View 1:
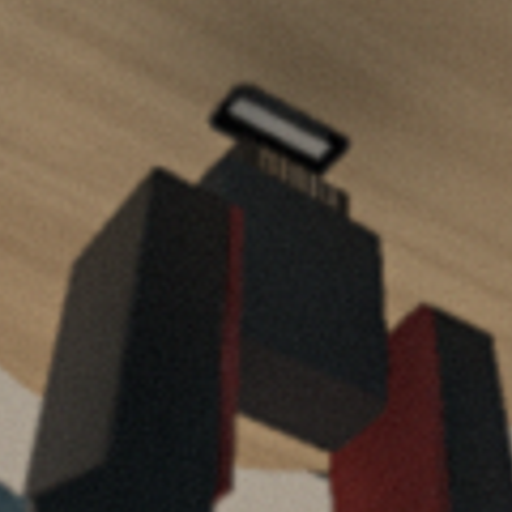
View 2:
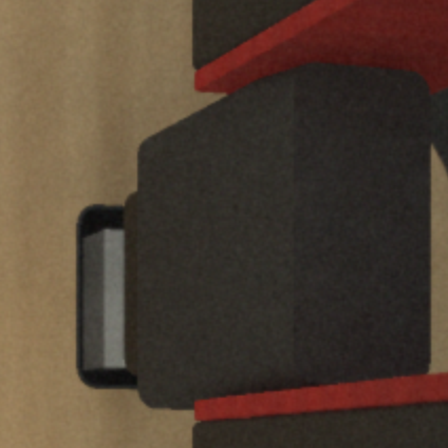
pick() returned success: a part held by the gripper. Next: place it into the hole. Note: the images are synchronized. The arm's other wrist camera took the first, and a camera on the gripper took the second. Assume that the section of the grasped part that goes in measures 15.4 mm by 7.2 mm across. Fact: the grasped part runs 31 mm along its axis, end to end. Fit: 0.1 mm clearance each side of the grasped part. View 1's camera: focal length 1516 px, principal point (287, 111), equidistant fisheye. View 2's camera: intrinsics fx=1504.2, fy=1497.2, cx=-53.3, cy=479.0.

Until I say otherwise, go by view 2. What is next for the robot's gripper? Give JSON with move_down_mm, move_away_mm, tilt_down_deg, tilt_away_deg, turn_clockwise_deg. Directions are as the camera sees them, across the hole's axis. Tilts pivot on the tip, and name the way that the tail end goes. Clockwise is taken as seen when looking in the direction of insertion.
{"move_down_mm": 0.0, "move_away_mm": 0.0, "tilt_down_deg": 0, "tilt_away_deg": 0, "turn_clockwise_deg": 0}
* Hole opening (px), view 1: (279, 132)
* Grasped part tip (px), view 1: (279, 184)
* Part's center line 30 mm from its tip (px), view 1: (278, 388)
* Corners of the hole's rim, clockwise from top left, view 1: (241, 81), (353, 141), (315, 181), (205, 123)
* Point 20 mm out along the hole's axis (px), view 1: (279, 252)
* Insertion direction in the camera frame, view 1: [0.00, -0.63, 0.78]
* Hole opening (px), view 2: (119, 297)
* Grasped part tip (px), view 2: (162, 284)
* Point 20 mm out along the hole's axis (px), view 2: (222, 267)
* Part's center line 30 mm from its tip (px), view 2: (357, 227)
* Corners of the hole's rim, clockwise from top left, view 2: (80, 207), (158, 212), (158, 385), (80, 384)
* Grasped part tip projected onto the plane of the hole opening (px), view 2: (119, 297)
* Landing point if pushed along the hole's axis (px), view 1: (279, 132)
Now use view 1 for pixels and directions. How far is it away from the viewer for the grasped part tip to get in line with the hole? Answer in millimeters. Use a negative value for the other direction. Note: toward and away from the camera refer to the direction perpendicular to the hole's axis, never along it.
0.0
